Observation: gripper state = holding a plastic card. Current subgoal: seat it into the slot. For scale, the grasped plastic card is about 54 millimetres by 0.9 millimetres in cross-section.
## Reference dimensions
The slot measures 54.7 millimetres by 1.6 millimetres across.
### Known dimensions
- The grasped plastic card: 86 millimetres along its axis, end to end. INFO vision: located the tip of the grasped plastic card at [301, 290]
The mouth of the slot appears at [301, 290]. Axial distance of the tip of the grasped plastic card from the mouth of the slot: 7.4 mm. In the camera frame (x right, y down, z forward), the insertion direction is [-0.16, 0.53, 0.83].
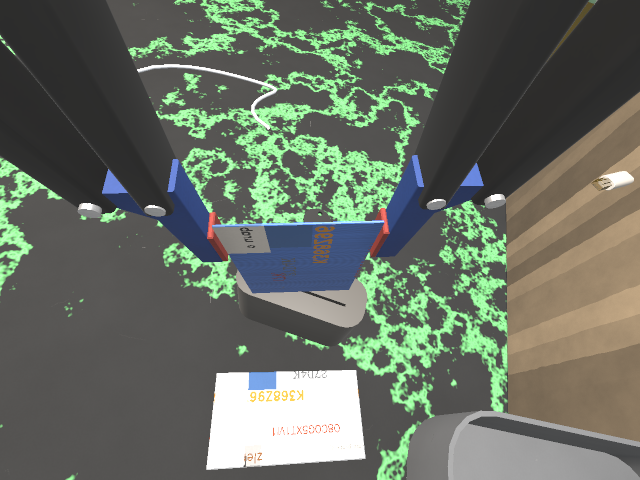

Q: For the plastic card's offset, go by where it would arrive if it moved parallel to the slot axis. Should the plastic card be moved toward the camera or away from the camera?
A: away from the camera
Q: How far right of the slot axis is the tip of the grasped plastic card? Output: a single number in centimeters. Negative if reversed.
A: 0.0
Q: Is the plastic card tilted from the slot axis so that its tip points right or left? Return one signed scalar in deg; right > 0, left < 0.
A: 5
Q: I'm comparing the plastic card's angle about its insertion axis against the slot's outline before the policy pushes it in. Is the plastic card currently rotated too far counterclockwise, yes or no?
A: Yes.
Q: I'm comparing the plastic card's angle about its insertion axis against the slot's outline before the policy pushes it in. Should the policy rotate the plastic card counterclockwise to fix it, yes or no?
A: No.
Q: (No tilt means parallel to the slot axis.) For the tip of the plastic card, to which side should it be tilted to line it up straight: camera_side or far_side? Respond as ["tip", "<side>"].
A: ["tip", "camera_side"]
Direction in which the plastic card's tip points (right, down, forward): [-0.03, 0.40, 0.91]
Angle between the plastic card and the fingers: 0°
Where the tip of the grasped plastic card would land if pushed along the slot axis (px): [299, 295]
